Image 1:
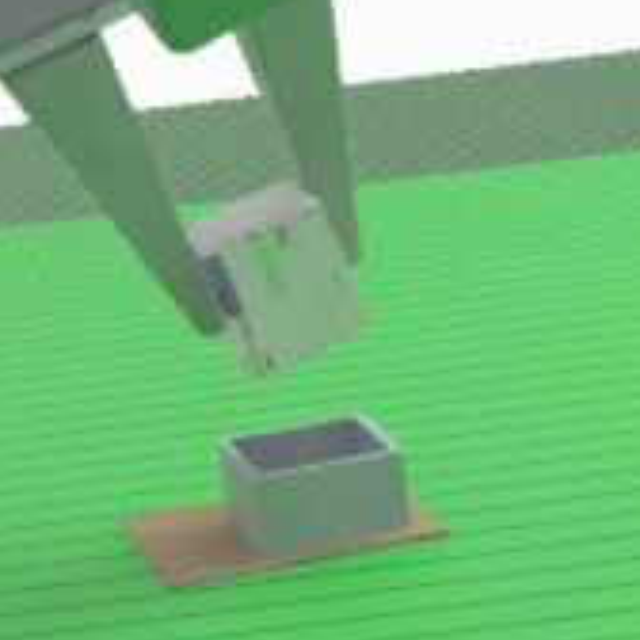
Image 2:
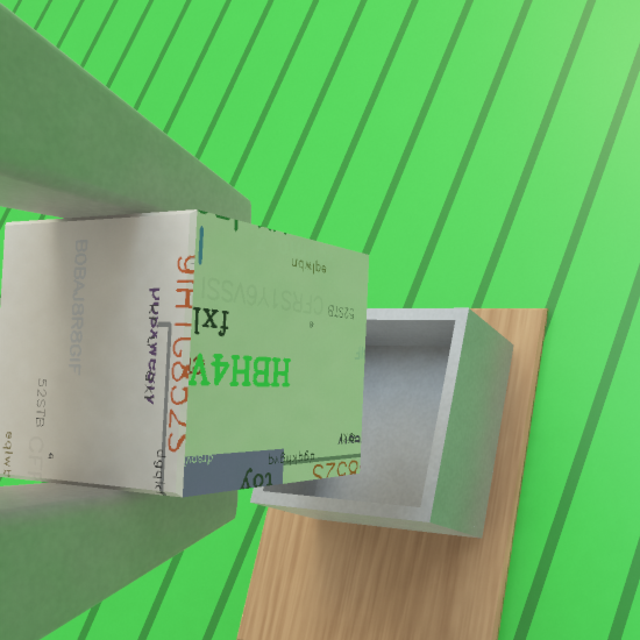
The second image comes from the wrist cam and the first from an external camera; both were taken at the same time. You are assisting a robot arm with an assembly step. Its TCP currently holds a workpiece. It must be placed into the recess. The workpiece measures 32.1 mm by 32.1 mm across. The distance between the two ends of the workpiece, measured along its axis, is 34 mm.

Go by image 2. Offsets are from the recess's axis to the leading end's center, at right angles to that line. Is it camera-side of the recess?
Yes.
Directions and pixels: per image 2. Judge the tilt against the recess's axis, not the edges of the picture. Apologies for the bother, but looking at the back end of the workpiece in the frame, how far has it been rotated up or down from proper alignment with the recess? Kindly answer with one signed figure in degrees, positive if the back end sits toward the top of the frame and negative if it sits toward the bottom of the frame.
-15°
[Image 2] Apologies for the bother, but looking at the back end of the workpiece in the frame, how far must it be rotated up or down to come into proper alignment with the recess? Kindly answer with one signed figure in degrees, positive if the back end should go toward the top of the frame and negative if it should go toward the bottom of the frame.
+15°
